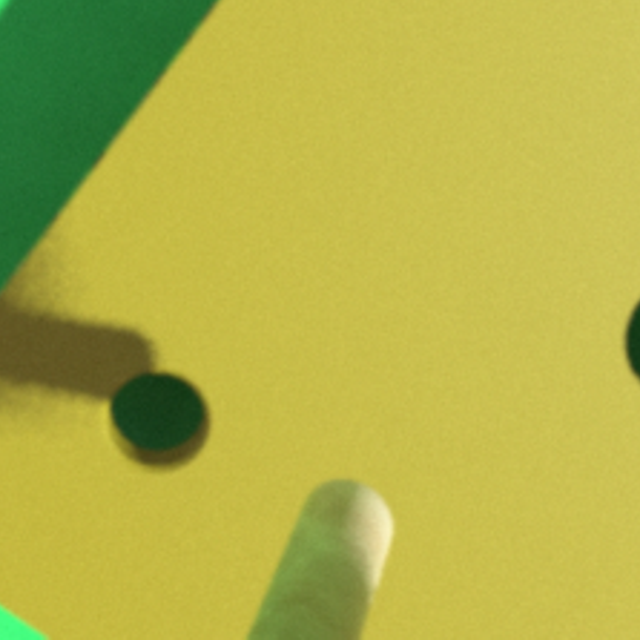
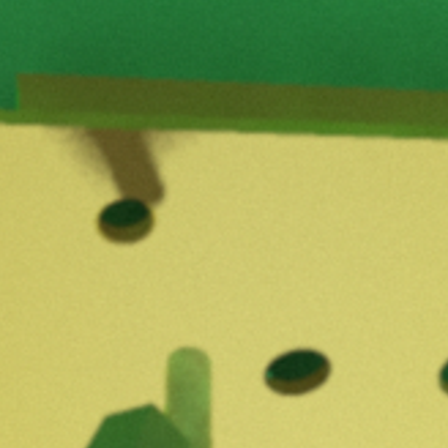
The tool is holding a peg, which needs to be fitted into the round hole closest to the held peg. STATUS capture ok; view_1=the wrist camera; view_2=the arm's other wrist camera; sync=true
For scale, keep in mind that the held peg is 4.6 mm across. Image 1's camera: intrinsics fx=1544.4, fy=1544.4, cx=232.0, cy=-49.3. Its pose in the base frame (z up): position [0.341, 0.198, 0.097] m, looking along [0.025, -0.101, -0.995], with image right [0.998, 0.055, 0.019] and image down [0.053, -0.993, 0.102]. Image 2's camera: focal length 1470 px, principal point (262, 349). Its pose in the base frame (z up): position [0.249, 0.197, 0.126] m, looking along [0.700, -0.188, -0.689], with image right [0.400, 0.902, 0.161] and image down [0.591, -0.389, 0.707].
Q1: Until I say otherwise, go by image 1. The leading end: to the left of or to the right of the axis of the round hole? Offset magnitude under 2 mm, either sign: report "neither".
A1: Right
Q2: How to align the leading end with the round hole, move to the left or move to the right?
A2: Left
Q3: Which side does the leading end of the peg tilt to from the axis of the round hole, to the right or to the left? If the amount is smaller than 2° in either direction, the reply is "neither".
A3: Right
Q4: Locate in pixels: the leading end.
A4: (345, 523)
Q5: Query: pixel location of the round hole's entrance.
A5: (156, 421)
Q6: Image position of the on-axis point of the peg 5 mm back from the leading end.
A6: (327, 573)
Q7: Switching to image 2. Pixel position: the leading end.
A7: (188, 365)
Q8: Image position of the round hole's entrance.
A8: (125, 221)
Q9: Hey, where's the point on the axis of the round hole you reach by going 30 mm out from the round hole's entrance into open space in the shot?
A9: (159, 443)
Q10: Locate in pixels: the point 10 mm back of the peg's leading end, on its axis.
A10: (188, 423)
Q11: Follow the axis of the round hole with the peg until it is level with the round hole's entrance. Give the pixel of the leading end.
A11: (173, 278)
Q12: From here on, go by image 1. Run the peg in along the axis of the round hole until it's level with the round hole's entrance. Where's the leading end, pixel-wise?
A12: (325, 418)
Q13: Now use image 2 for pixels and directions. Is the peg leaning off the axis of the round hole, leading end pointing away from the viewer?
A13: Yes
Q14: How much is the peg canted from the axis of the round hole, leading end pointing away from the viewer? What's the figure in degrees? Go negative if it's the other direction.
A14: 14
